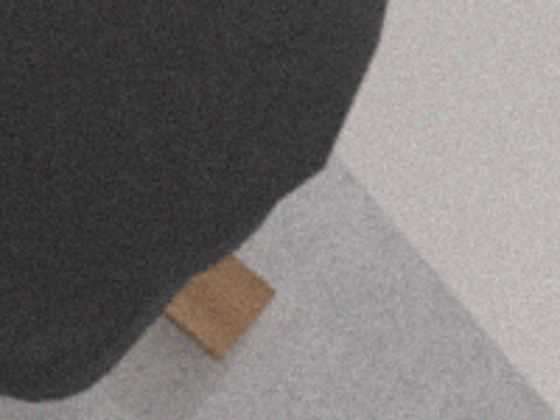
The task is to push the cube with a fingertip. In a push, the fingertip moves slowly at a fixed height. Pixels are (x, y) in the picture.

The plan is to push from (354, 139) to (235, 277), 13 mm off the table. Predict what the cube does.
It slides along with almost no turn.
